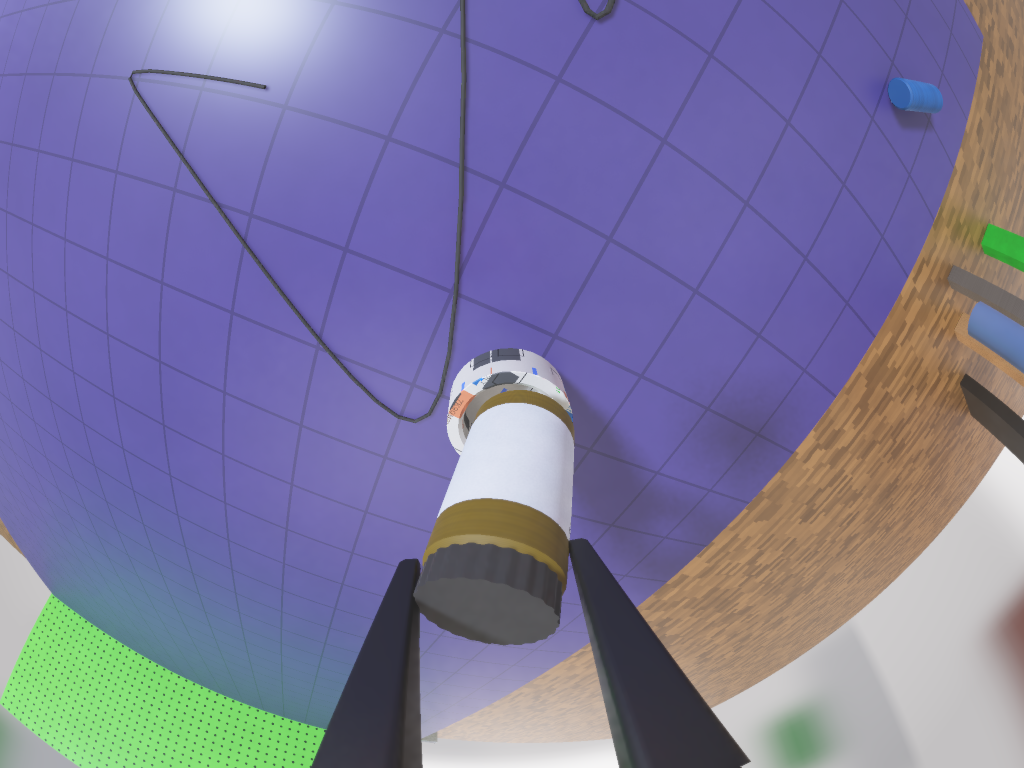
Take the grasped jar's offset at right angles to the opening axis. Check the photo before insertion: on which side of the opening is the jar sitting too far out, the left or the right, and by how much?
The right, 6.4 mm
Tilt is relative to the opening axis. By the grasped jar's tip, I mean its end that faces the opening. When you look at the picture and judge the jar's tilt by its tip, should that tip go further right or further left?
The tip should go further left.
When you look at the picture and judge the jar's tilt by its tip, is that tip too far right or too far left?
The tip is too far right.
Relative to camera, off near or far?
Near
